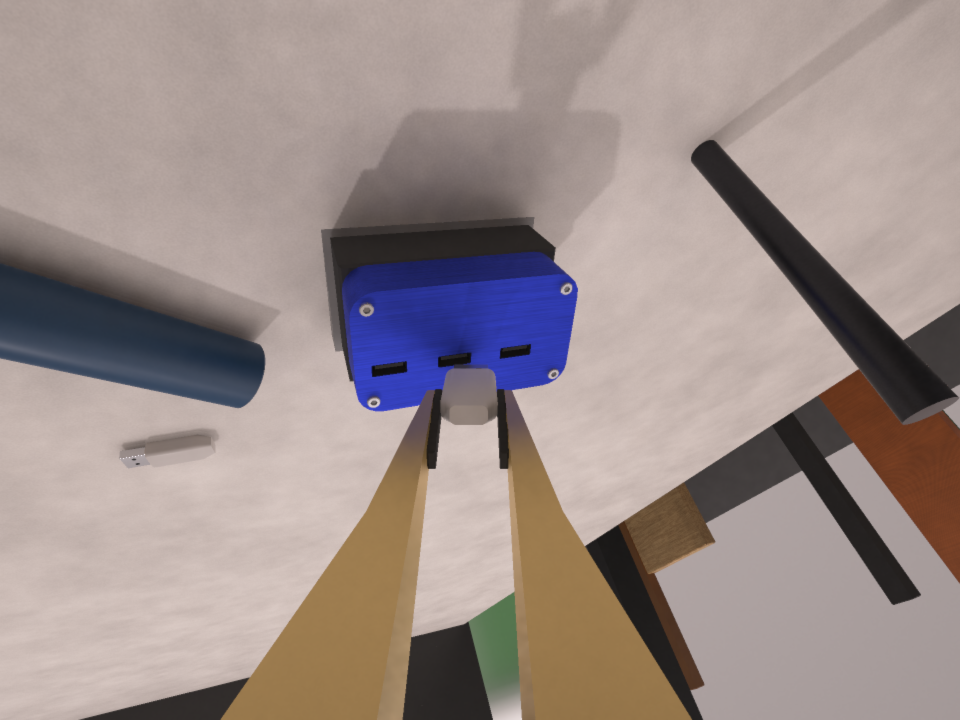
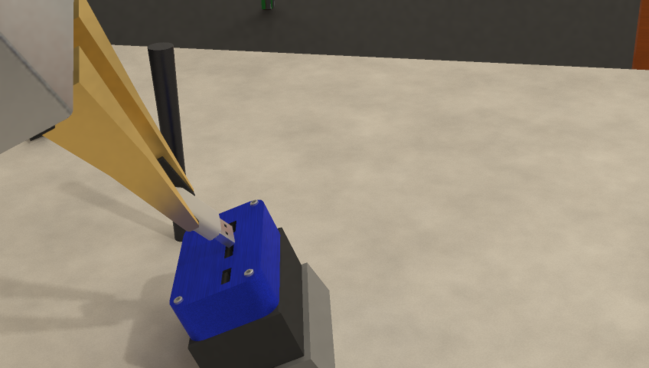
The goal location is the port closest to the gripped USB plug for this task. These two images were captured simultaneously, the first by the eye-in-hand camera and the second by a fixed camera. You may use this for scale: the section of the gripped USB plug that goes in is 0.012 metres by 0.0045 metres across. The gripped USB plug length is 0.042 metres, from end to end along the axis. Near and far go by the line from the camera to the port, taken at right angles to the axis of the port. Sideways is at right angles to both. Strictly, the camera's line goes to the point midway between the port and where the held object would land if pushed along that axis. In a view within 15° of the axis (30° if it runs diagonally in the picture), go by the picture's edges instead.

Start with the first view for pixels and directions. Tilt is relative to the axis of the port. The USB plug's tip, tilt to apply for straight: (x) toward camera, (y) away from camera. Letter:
x
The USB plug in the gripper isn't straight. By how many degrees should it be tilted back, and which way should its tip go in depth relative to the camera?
24°, tip toward the camera
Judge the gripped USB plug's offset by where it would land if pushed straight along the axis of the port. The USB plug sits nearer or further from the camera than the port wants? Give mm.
Further, 4.3 mm.
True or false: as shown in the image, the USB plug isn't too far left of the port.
True
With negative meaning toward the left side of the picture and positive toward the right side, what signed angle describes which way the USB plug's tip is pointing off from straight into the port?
+9°
